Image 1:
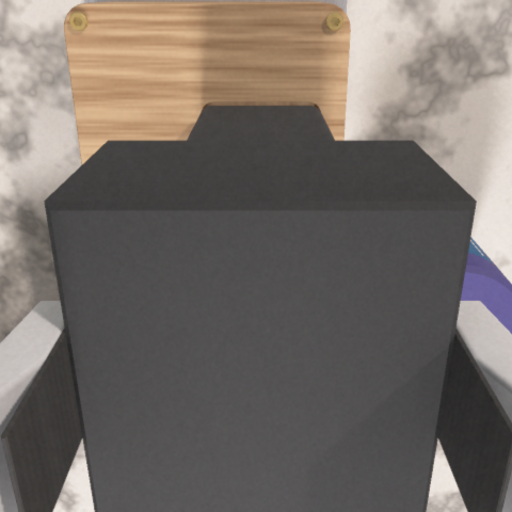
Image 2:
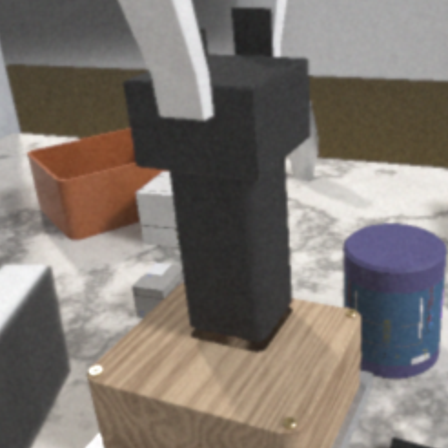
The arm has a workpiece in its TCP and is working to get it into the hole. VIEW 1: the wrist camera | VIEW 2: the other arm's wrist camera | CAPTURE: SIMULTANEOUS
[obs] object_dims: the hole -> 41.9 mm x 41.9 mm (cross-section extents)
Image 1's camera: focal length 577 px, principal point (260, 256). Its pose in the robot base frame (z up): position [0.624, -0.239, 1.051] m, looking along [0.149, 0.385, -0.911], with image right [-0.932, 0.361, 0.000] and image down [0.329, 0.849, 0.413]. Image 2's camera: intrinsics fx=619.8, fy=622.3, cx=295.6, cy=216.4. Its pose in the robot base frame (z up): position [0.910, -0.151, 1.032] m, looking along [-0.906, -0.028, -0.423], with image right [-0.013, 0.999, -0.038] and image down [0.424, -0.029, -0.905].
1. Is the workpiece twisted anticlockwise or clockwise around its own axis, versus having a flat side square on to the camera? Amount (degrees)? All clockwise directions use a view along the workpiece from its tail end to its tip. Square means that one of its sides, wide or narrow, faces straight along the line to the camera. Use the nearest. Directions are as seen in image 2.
29° clockwise
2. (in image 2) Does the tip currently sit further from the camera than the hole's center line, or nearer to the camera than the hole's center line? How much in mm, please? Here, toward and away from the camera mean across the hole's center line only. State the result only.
0.0 mm
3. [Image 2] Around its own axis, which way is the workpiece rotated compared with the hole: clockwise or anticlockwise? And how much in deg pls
0°
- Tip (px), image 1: (261, 166)
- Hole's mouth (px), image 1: (261, 161)
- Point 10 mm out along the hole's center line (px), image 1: (261, 169)
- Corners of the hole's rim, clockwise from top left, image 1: (199, 101), (322, 101), (317, 216), (204, 216)
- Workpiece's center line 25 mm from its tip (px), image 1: (260, 188)
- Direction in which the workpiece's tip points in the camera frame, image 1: [0.00, -0.41, 0.91]
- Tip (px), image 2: (242, 311)
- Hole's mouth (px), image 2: (243, 321)
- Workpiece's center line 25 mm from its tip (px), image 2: (238, 269)
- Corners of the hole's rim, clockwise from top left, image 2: (226, 294), (296, 307), (263, 354), (186, 337)
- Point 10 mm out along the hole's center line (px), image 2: (241, 305)
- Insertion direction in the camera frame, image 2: [0.04, 0.91, 0.42]
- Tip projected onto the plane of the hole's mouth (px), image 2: (243, 321)
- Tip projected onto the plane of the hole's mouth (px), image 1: (261, 161)
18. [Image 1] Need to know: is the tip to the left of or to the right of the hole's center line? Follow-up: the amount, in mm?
0.0 mm
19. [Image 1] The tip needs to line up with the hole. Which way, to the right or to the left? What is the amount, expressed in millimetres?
0.0 mm
